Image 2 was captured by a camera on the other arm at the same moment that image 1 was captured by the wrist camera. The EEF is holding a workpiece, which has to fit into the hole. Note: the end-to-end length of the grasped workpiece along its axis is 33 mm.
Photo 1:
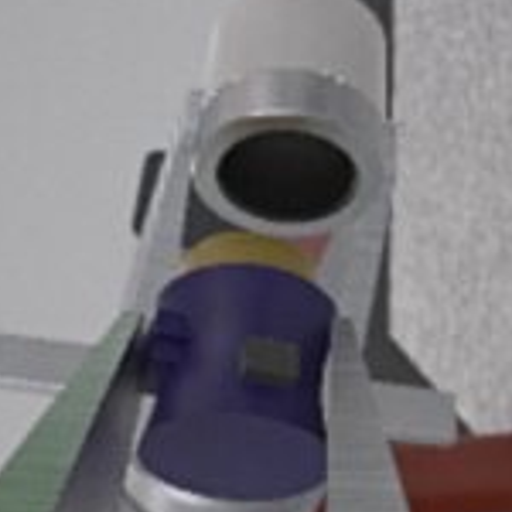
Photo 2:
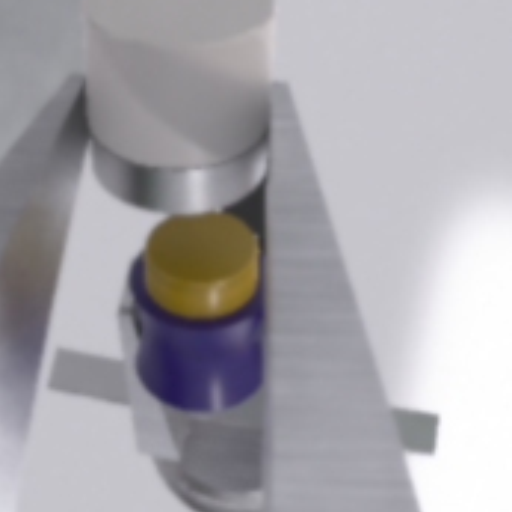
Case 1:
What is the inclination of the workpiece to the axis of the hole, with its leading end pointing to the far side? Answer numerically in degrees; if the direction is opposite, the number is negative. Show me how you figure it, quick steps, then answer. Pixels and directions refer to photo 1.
If it were straight, the workpiece would be seen about 54° from end-on
It's seen about 54° from end-on
Its rear end leans 54 - 54 = 0°
So: 0
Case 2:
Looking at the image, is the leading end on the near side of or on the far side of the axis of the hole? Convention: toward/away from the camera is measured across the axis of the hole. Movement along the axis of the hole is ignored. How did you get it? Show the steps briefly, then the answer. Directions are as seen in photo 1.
Leading end at (250, 272), hole at (287, 179)
Gap along the axis ≈ 17.5 mm
Pushed straight in, it lands at (258, 188)
Its miss has a component of 11.4 px to the far side
Scale that way ≈ 3.85 px/mm
Offset = 11.4 / 3.85 = 3.0 mm
So: far side
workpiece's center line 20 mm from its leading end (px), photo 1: (241, 380)
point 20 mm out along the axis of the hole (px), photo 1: (280, 276)
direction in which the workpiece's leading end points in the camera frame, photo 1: [-0.01, -0.86, 0.51]
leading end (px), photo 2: (201, 244)
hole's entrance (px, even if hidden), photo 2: (178, 158)
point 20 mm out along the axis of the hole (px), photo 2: (180, 241)
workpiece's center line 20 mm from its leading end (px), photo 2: (201, 317)
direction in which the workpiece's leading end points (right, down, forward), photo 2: [0.08, -0.82, -0.57]
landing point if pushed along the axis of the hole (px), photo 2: (201, 171)
